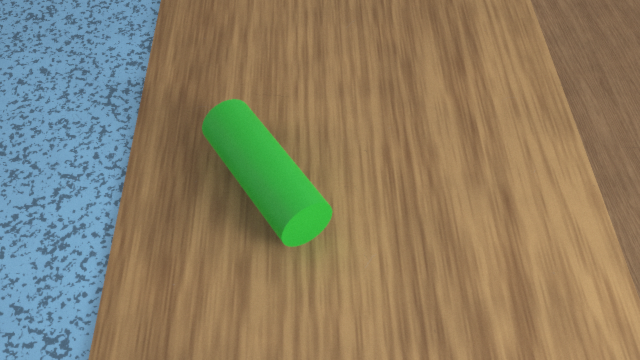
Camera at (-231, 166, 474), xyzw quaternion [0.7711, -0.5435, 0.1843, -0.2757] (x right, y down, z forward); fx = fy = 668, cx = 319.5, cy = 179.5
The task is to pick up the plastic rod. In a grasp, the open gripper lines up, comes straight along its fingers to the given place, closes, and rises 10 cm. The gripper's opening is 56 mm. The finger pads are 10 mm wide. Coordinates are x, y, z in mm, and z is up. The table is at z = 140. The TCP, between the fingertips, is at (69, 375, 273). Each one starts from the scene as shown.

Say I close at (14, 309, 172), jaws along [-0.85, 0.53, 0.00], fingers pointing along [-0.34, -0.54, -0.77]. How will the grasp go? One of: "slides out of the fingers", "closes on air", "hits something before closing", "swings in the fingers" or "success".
slides out of the fingers

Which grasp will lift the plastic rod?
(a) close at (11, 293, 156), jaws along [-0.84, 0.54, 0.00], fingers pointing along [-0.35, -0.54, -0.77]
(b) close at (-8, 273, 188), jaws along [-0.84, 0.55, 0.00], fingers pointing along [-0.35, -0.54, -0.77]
(a)

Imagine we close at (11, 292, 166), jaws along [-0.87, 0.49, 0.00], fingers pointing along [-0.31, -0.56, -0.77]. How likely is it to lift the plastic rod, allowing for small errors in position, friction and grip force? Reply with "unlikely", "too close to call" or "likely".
too close to call

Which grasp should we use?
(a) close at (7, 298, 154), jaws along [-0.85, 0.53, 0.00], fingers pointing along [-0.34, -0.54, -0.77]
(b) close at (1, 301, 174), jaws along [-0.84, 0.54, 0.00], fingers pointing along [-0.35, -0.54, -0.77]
(a)

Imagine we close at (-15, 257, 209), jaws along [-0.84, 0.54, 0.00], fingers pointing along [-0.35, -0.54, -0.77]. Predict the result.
The fingers miss it, and close on air.

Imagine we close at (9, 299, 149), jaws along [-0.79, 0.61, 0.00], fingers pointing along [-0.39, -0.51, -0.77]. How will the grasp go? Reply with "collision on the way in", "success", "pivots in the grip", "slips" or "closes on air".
success
